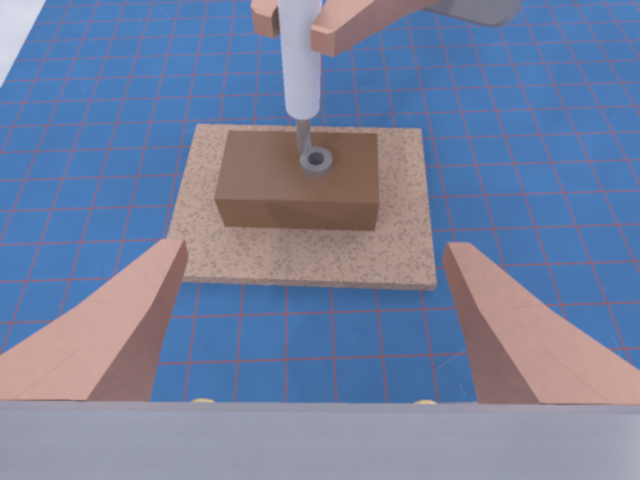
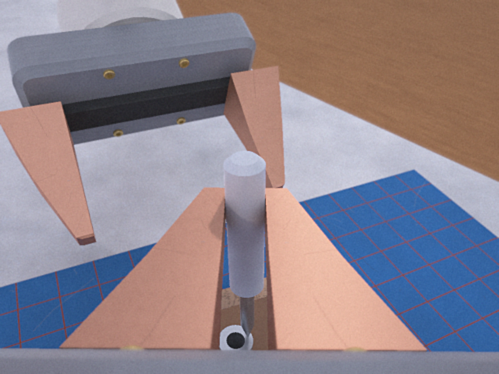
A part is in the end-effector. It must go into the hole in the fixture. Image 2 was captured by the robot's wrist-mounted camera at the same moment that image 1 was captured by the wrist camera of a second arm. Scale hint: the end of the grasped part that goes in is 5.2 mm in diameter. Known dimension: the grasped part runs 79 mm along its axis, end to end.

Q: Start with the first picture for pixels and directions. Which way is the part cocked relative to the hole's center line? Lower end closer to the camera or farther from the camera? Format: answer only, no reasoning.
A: farther
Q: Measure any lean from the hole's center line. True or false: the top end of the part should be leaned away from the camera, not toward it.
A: True
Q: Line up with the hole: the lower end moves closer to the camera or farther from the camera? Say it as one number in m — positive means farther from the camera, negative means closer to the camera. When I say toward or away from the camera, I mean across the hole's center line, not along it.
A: -0.0005
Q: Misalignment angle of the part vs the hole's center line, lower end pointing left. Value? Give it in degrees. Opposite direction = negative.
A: 1.7
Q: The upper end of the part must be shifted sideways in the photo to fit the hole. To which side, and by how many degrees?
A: Left, 1.7°
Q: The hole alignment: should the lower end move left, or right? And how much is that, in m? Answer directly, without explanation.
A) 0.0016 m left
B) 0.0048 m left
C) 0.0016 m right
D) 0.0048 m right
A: D
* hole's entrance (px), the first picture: (316, 158)
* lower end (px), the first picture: (304, 158)
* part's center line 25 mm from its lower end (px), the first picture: (302, 114)
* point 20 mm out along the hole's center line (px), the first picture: (314, 121)
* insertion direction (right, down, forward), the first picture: [0.02, 0.51, 0.86]
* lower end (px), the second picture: (247, 336)
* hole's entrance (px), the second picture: (235, 340)
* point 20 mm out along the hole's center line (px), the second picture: (237, 308)
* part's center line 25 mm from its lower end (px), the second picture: (246, 291)
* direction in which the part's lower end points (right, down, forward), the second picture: [0.01, 0.81, 0.59]
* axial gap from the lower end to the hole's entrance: 0.0002 m
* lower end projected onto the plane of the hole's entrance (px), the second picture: (247, 336)
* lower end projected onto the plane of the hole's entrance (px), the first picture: (304, 158)
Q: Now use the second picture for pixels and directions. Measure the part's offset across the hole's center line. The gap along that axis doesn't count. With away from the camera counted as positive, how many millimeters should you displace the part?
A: -2.0 mm
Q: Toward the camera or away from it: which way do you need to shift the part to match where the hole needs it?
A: Toward
